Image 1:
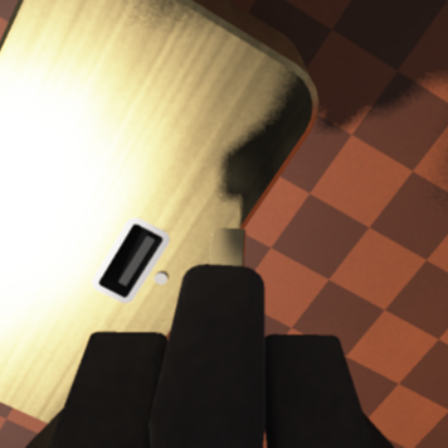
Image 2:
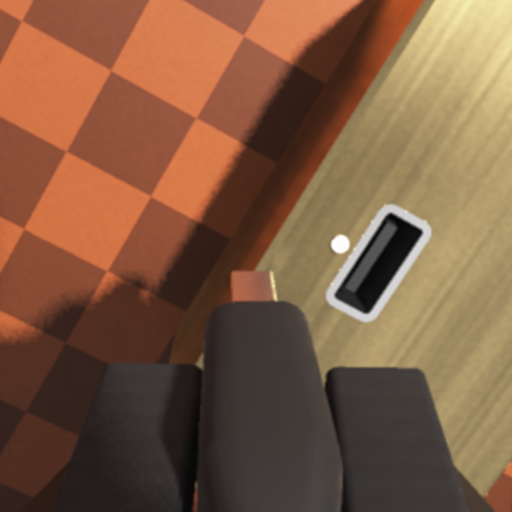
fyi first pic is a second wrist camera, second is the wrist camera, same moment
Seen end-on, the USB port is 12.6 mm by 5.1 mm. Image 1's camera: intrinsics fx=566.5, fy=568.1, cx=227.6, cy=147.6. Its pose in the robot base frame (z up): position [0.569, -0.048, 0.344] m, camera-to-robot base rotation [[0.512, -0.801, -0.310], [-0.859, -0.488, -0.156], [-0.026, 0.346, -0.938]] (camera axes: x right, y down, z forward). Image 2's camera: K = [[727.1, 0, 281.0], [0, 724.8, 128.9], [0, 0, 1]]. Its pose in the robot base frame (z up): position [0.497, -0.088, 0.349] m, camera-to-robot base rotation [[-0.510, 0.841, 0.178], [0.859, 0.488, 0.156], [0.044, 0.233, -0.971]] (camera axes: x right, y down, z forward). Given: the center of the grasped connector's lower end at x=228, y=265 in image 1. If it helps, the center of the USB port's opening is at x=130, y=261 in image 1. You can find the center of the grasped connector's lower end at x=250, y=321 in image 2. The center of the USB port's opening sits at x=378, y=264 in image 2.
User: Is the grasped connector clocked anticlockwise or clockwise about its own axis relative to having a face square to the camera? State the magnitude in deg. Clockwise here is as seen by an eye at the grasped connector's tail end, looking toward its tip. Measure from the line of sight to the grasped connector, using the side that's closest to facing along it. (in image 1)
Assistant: 4° anticlockwise
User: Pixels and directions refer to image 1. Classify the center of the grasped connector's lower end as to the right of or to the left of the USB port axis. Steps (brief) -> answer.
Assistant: Tip at x=228, y=265, USB port at x=130, y=261
Gap along the axis ≈ 6.4 mm
Pushed straight in, it lands at x=229, y=241
Its miss has a component of 93.4 px to the right
Scale that way ≈ 6.62 px/mm
Offset = 93.4 / 6.62 = 14.1 mm
Answer: right
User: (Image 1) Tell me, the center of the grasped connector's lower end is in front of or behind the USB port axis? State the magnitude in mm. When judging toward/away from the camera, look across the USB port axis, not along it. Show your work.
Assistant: Image 1: tip at x=228, y=265, USB port at x=130, y=261
Image 2: tip at x=250, y=321, USB port at x=378, y=264
Let g be the gap along the axis, d the offset away from image 1's camera, and s the offset to the right in image 1
s ≈ 14.1 mm
In image 1 it looks -3.6 mm out along the axis: 0.55 g + 0.83 d - 0.12 s = -3.6
In image 2 it looks 0.5 mm out along the axis: 0.44 g - 0.74 d - 0.51 s = 0.5
Solving: g = 6.4 mm, d = -6.6 mm
Answer: 6.6 mm in front
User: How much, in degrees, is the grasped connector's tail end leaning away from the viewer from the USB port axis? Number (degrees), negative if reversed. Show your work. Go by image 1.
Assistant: Tip at x=228, y=265
20 mm back along its center line: x=217, y=370
If it were straight, that would be at x=223, y=367
The difference has a component of 5.0 px away from the viewer
At about 7.63 px/mm, that's 5.0 / 7.63 = 0.7 mm
Its tail end leans asin(0.7 / 20) = 2° that way, so its tip points toward the viewer
Answer: +2
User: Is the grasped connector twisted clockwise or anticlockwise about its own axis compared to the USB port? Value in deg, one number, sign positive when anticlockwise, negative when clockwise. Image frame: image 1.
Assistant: +29
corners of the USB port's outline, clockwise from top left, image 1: x=134, y=222, x=164, y=238, x=126, y=298, x=97, y=284
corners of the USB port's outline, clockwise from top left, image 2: x=388, y=210, x=425, y=230, x=368, y=315, x=332, y=296
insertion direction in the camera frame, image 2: [-0.04, -0.23, 0.97]
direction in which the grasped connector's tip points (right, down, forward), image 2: [-0.08, -0.21, 0.98]
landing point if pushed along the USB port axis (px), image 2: x=250, y=294
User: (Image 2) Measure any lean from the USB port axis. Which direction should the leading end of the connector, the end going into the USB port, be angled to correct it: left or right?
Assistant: right
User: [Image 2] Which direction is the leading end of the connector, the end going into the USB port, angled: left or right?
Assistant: left
